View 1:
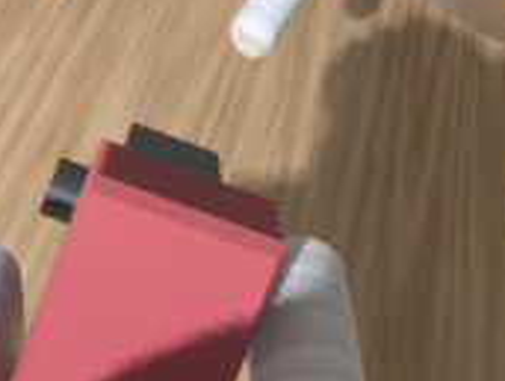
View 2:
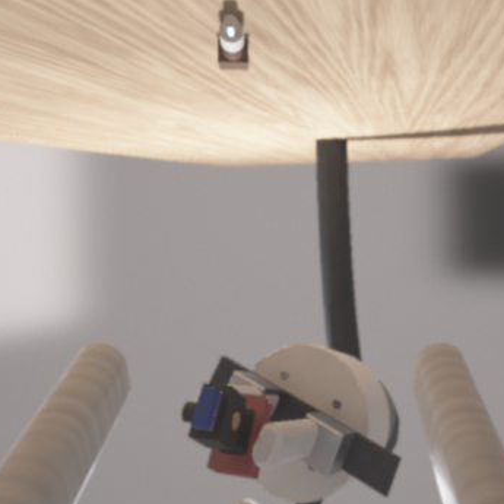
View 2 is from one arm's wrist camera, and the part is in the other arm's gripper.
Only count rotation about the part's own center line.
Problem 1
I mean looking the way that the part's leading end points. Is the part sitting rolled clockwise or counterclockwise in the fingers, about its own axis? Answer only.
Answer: Clockwise
